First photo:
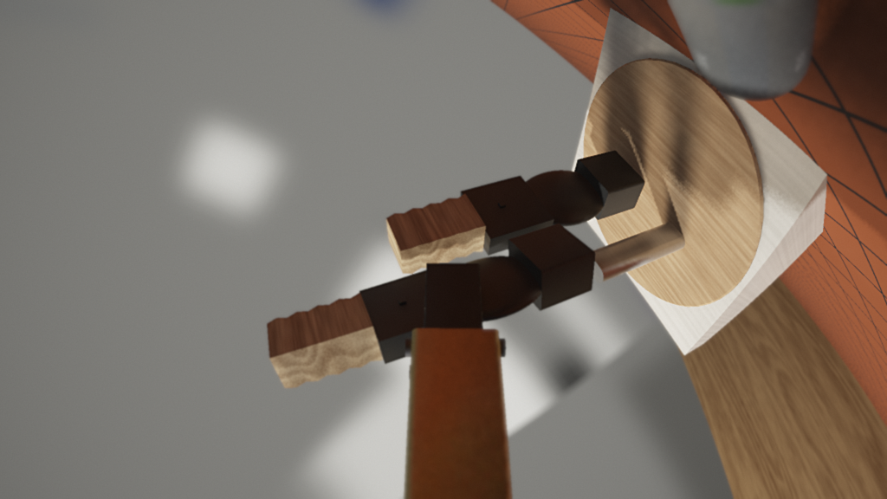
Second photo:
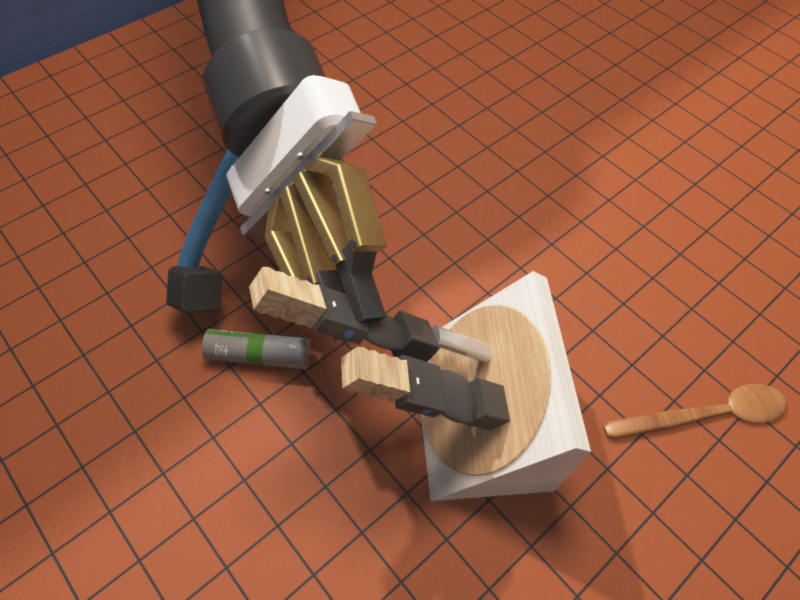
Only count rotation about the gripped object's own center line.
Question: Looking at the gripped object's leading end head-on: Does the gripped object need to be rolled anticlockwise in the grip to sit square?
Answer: yes

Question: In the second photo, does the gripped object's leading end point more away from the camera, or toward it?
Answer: away
